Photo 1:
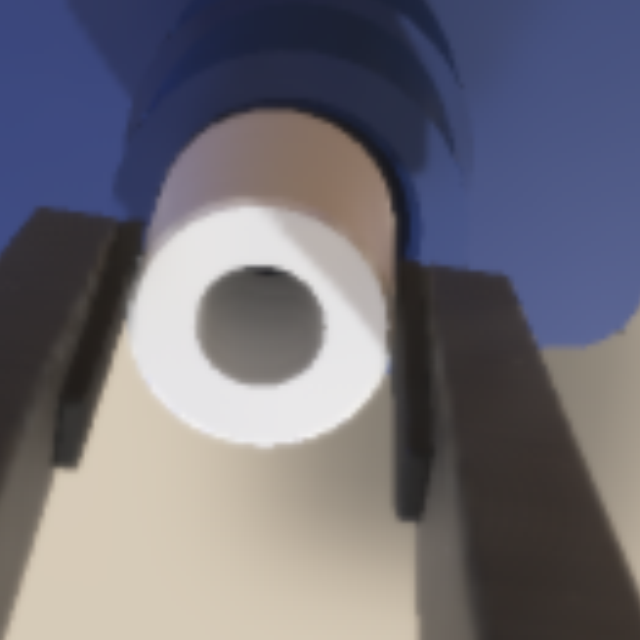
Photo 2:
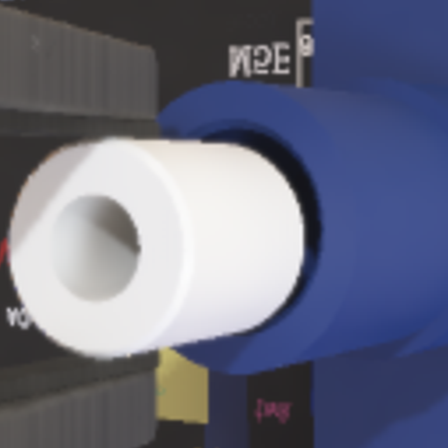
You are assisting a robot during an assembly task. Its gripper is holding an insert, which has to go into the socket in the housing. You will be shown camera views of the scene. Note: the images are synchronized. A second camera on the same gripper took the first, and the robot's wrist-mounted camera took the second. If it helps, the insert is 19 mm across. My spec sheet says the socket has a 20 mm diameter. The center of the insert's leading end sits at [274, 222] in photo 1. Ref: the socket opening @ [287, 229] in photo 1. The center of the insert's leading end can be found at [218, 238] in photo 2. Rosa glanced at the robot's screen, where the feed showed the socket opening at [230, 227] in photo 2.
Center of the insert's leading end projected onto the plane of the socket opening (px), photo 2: [224, 238]

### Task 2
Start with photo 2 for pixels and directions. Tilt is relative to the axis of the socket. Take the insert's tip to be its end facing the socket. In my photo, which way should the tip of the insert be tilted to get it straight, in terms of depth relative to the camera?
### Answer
Toward the camera

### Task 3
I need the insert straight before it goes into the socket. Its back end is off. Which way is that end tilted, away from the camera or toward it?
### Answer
Toward the camera.
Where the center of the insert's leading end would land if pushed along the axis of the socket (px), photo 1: [275, 219]
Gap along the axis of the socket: 1.1 mm
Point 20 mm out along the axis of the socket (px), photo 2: [92, 236]
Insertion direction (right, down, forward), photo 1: [0.07, -0.22, 0.97]
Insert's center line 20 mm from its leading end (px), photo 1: [260, 324]

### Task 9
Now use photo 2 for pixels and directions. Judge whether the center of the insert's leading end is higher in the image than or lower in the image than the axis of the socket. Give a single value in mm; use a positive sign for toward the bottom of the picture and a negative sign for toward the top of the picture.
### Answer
1.0

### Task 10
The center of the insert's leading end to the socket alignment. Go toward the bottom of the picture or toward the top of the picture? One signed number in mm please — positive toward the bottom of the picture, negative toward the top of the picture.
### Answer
-1.0
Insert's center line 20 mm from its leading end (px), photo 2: [96, 247]
